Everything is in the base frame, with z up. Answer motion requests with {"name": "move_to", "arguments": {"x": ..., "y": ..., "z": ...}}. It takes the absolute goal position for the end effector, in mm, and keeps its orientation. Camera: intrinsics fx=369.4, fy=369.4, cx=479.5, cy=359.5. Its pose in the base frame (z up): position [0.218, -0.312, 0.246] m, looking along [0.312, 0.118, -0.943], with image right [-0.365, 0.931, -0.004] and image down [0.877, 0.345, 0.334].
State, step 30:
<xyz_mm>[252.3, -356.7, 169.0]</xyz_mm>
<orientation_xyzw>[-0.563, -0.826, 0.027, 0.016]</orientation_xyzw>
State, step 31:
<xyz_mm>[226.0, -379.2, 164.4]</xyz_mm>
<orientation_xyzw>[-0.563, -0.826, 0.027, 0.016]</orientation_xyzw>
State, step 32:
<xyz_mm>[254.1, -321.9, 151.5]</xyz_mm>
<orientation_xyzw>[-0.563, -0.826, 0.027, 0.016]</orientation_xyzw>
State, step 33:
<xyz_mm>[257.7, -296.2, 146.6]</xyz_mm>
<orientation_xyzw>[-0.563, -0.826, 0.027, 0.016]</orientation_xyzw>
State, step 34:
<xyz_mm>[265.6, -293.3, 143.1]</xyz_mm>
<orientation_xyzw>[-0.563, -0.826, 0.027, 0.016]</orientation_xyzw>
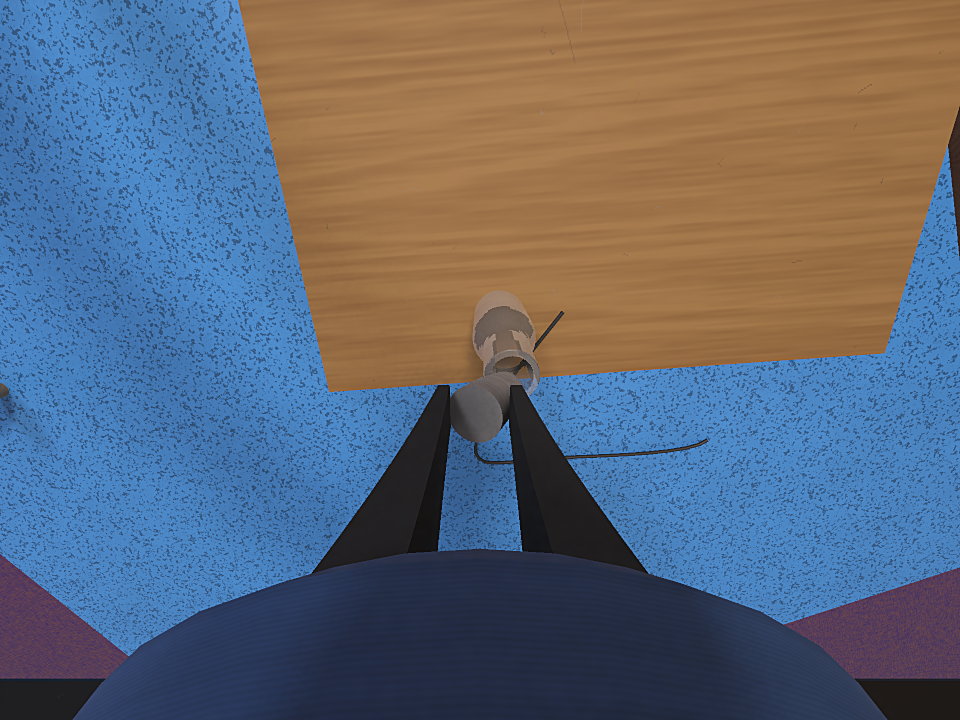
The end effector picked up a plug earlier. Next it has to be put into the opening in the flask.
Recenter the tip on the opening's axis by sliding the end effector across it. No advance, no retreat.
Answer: {"name": "move_to", "arguments": {"x": 264.1, "y": -290.2, "z": 143.1}}
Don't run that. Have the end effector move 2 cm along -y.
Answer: {"name": "move_to", "arguments": {"x": 265.6, "y": -313.3, "z": 143.1}}
